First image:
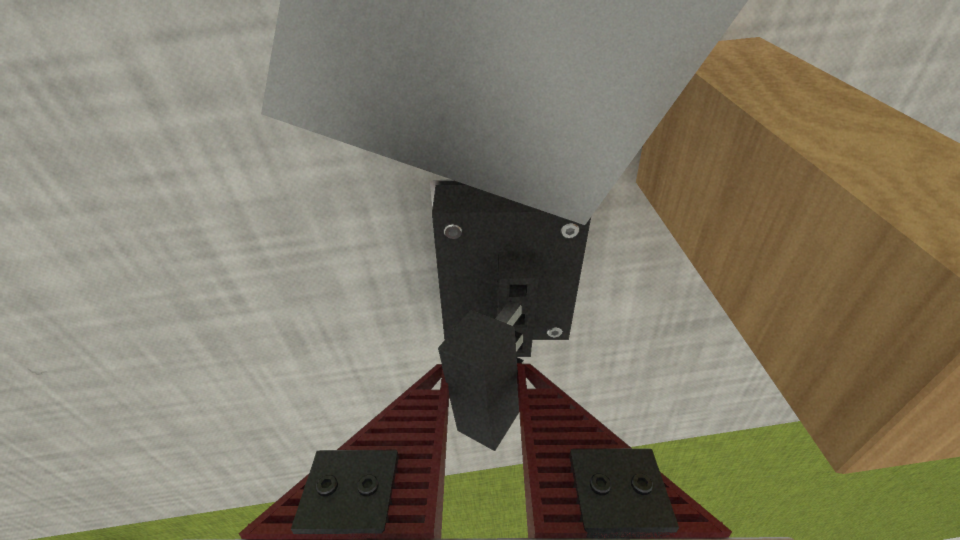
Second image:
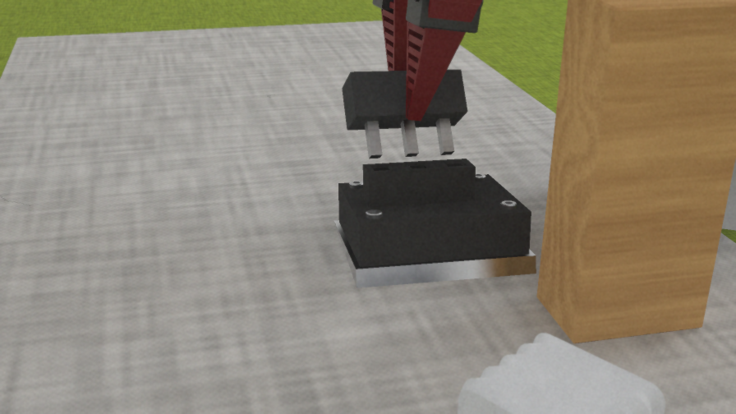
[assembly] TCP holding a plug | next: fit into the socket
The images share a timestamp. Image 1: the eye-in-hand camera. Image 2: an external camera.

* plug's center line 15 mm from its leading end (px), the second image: (405, 110)

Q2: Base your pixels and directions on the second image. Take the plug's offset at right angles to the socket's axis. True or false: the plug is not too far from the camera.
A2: True

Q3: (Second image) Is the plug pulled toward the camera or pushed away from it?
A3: pulled

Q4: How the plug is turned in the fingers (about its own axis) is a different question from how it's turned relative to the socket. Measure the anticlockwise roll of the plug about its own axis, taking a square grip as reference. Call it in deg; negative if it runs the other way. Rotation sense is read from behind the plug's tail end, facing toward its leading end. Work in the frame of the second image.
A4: 6
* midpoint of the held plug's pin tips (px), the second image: (411, 154)
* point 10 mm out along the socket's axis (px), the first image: (518, 348)

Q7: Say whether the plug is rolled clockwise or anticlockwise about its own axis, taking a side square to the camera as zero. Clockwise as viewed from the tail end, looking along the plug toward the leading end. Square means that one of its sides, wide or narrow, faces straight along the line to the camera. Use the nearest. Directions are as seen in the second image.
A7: anticlockwise

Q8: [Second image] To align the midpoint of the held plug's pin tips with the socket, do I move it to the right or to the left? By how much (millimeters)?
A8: 2.2 mm right

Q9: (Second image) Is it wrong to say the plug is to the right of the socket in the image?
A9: Yes
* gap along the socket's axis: 3.7 mm

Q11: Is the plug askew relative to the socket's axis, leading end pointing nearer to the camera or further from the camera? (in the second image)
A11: nearer

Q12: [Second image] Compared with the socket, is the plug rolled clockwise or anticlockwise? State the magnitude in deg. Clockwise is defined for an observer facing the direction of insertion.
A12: 5° anticlockwise
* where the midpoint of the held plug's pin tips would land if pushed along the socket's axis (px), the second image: (411, 166)
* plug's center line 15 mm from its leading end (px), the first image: (490, 372)
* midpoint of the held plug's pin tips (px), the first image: (517, 335)
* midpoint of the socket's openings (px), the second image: (418, 165)
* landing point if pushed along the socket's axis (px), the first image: (516, 326)
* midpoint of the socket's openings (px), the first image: (516, 321)

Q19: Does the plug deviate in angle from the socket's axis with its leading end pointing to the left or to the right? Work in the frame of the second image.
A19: right
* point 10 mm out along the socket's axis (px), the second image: (419, 135)

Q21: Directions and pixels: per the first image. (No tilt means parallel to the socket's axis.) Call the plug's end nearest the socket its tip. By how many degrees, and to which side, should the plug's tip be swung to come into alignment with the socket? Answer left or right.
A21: 32 degrees, left

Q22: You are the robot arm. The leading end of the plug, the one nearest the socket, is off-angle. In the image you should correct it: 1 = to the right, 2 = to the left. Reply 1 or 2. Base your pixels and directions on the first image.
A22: 2
